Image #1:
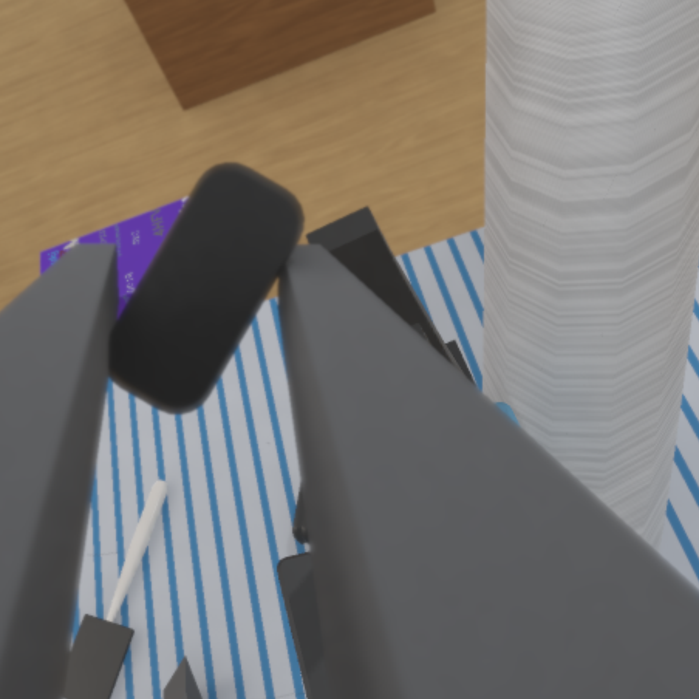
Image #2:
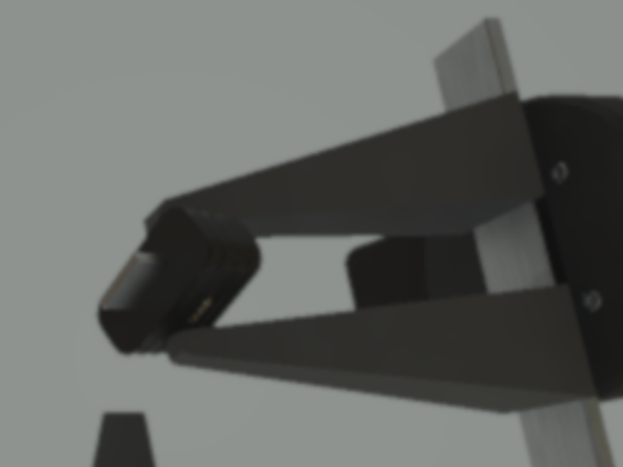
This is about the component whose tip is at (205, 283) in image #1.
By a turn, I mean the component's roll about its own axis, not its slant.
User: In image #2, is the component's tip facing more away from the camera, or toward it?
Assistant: Toward
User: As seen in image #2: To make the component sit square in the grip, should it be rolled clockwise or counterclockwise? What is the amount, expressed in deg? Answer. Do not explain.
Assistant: Clockwise, 30°
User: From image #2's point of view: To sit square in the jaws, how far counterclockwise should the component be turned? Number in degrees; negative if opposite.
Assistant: -30
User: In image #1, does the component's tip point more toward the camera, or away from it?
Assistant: Away
